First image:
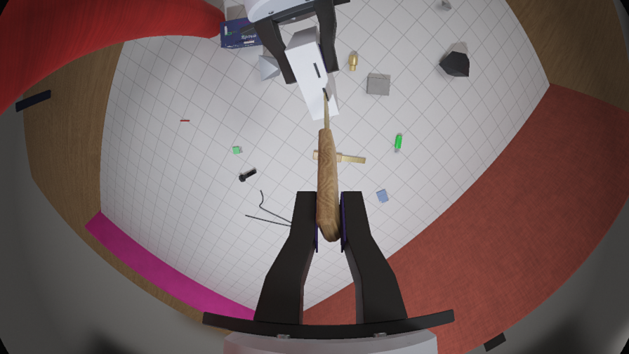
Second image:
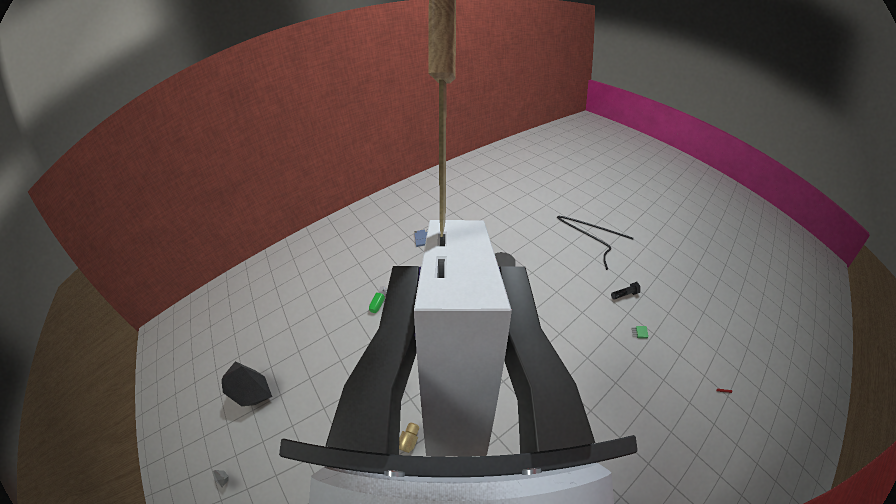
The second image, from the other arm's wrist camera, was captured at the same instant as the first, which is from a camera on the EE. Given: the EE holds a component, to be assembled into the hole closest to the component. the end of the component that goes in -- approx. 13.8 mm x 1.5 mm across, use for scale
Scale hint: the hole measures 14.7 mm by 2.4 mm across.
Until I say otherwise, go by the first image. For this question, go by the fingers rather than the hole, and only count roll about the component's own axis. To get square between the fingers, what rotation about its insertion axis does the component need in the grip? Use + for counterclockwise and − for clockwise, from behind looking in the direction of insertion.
-13°

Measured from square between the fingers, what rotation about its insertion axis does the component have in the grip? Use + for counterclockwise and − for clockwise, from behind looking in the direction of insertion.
13°

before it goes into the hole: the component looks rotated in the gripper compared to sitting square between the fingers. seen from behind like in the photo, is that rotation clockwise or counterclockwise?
counterclockwise

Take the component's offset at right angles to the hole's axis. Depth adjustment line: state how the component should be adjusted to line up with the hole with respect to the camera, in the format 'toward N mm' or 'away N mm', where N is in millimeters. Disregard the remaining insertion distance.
toward 2.4 mm

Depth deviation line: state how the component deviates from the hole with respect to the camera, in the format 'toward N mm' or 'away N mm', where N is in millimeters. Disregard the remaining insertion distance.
away 2.4 mm
